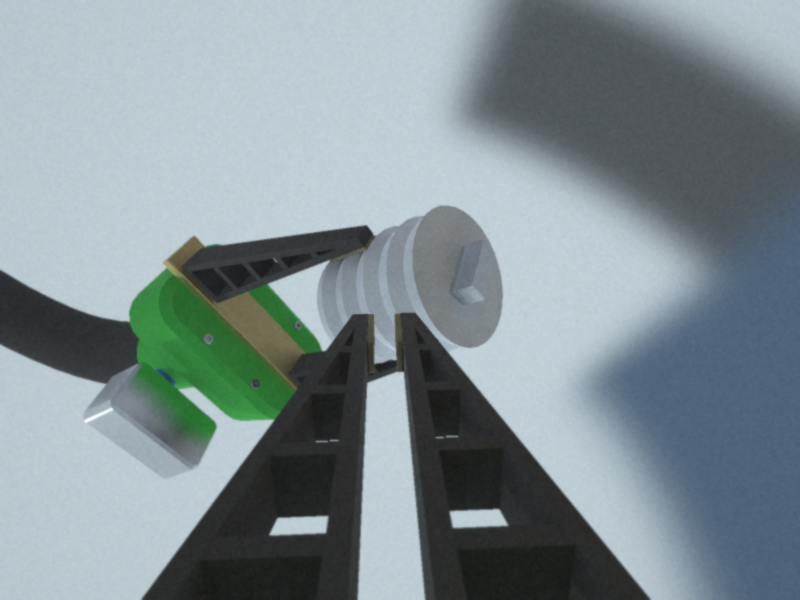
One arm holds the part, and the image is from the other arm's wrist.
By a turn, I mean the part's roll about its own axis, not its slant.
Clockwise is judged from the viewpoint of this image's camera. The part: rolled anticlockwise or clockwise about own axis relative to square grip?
Anticlockwise
